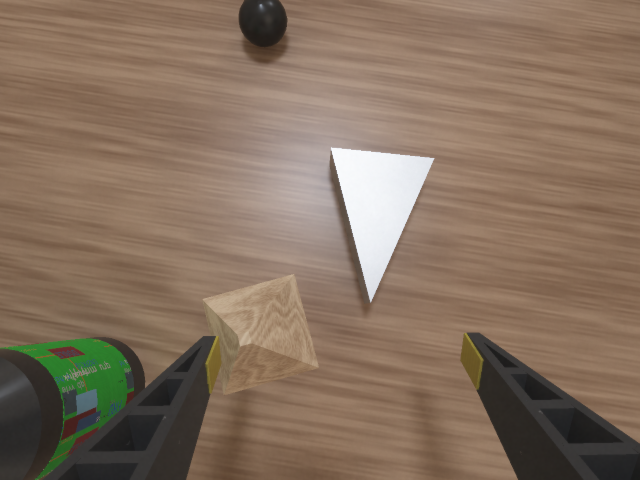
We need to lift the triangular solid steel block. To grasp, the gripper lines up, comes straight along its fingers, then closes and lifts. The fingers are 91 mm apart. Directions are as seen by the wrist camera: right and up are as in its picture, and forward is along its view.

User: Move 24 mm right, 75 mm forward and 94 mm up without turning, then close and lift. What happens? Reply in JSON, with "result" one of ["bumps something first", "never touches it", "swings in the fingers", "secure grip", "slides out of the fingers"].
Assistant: {"result": "never touches it"}
